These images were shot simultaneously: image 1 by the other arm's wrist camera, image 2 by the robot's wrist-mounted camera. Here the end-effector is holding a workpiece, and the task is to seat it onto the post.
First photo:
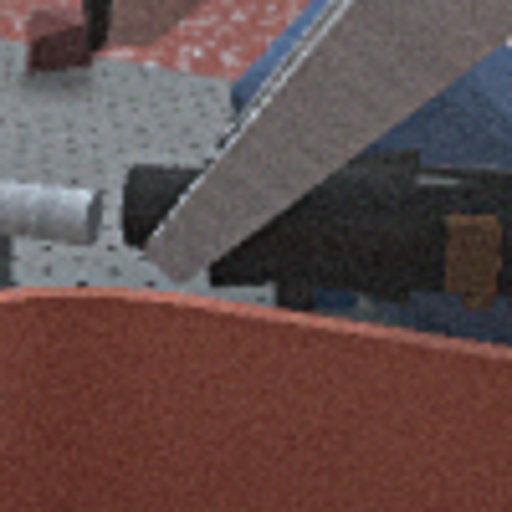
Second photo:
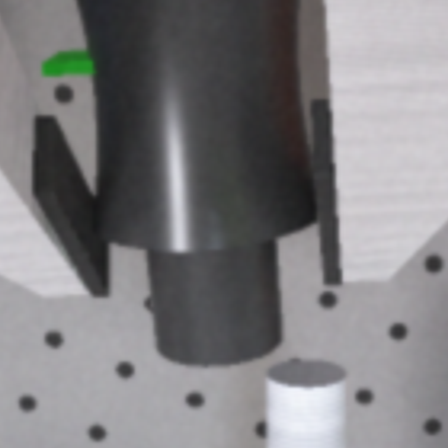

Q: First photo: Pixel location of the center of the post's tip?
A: [94, 219]
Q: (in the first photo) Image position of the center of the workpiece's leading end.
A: [130, 205]
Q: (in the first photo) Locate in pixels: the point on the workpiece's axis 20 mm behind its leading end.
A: [287, 217]
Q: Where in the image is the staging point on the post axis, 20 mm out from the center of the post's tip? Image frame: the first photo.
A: [253, 238]
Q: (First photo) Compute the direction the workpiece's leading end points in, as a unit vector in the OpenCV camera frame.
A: [-0.93, -0.06, 0.36]
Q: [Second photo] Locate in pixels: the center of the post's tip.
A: [306, 373]
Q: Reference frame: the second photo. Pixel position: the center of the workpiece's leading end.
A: [220, 344]
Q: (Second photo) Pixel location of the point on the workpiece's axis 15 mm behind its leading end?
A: [205, 175]
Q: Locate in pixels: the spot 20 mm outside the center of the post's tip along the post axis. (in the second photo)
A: [307, 145]
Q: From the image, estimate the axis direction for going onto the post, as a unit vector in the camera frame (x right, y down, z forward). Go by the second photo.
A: [0.00, 0.93, 0.37]
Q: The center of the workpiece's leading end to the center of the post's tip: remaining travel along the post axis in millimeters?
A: 2.5 mm
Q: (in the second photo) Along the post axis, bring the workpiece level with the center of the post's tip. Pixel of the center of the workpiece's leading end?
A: [220, 371]
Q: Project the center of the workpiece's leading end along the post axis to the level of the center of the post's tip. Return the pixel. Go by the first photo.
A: [112, 203]
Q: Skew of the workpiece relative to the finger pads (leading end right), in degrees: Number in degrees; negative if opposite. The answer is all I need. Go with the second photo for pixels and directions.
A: 0.0
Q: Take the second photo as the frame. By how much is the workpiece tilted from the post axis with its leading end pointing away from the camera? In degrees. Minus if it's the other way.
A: 0.9
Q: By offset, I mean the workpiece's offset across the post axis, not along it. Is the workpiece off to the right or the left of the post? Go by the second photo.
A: It's off to the left.
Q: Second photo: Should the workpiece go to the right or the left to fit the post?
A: It should go to the right.
